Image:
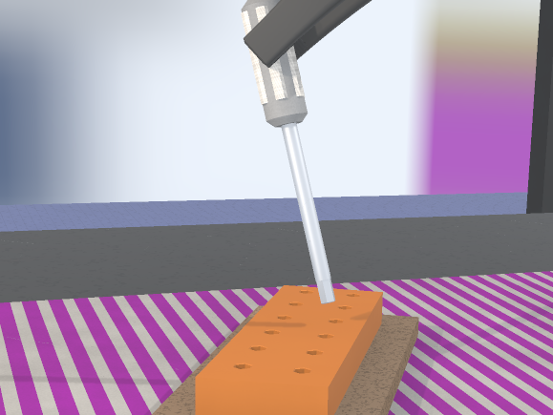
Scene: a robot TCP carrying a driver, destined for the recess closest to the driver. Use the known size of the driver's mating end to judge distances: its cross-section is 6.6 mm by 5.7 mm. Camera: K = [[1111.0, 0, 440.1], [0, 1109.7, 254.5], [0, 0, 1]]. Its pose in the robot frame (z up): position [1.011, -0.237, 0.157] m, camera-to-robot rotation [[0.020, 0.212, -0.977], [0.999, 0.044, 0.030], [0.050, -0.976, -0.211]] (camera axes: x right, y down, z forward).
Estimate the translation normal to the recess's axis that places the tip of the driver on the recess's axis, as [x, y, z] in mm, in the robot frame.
[-6.7, 2.9, 0.0]
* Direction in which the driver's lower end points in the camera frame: [0.21, 0.98, 0.05]
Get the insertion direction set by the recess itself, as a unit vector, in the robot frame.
[0.00, 0.00, -1.00]
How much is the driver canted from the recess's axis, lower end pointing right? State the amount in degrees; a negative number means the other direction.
14
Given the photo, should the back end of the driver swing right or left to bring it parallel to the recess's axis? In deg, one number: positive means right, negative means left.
14
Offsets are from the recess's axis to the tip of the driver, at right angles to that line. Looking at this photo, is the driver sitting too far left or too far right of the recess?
It's sitting too far left.
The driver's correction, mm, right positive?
3.3 mm
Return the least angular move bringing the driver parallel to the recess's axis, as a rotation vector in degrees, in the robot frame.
[-15, 10, 0]
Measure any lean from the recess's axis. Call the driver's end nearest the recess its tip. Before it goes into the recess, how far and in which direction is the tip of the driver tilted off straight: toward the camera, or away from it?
11° toward the camera
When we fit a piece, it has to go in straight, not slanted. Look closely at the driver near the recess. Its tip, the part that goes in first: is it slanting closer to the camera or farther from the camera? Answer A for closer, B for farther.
A
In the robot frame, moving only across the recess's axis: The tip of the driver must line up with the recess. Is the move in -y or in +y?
+y
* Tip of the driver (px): (328, 302)
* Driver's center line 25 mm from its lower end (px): (315, 245)
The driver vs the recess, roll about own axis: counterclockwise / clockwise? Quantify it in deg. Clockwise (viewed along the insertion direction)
Hard to tell from this view: probably between 18 degrees clockwise and 12 degrees counterclockwise. I'd look again from closer, or from another side.
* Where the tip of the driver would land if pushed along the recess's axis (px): (327, 324)
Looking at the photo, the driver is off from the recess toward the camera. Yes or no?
Yes
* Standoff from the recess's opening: 9.8 mm
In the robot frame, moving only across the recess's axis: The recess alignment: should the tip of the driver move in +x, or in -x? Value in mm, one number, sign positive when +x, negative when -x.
-6.7
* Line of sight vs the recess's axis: 74 degrees
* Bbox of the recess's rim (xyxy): [328, 318, 343, 322]
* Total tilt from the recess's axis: 18 degrees
